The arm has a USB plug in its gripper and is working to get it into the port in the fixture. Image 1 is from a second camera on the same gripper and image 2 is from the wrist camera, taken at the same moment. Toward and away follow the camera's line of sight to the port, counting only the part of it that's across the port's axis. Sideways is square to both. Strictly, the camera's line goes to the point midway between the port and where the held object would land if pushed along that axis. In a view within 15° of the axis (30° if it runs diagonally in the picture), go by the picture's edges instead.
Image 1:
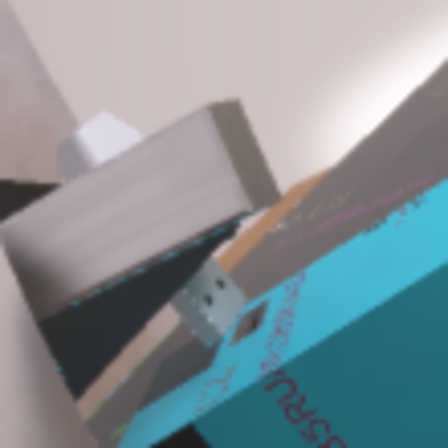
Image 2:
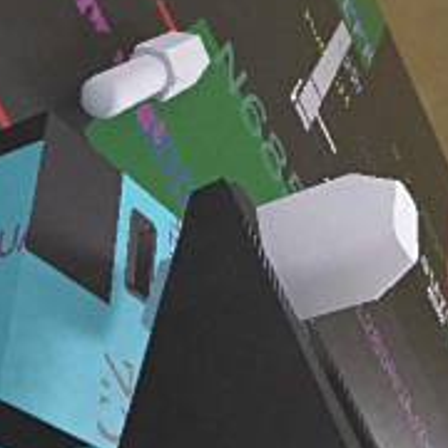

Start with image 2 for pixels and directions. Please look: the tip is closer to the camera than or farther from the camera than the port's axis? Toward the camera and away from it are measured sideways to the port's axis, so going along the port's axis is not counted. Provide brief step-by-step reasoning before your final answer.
Image 2: tip at (158, 300), port at (141, 256)
Image 1: tip at (228, 324), port at (249, 322)
Let g be the gap along the axis, d the offset away from image 2's camera, and s the offset downward in image 2
s ≈ 7.0 mm
In image 2 it looks 0.5 mm out along the axis: 0.85 g + 0.53 d - 0.02 s = 0.5
In image 1 it looks -3.2 mm across the axis (right is positive): 0.97 d + 0.24 s = -3.2
Solving: g = 3.9 mm, d = -5.0 mm
Answer: closer

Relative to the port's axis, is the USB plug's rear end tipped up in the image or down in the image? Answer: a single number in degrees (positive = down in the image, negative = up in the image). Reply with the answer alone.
-2

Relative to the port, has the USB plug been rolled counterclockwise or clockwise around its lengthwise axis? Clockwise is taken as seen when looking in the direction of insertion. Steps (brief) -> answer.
Across its tip, its midline runs from (149, 290) to (166, 310)
Matched to the port, that would run from (148, 294) to (167, 306)
So it's rolled about 16° clockwise
Answer: clockwise
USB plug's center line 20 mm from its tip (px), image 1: (151, 227)
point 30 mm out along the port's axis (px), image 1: (148, 177)
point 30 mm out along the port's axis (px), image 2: (318, 201)
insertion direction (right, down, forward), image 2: [-0.86, 0.32, 0.40]
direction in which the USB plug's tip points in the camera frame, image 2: [-0.83, 0.35, 0.44]
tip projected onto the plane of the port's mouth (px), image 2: (136, 306)
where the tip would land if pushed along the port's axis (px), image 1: (242, 342)
